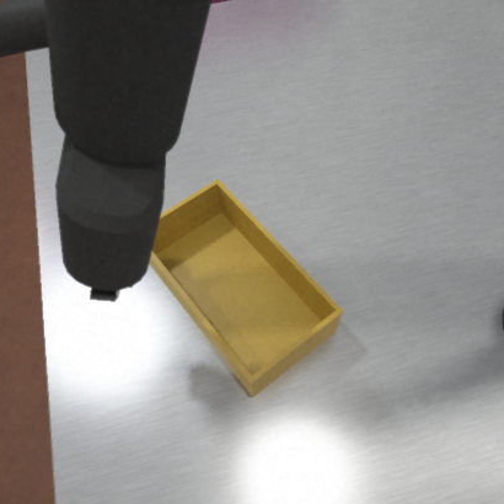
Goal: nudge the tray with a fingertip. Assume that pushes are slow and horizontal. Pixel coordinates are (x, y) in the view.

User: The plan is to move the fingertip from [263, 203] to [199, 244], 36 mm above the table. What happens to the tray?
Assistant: It slides, and turns counterclockwise by about 30° (seen from above).
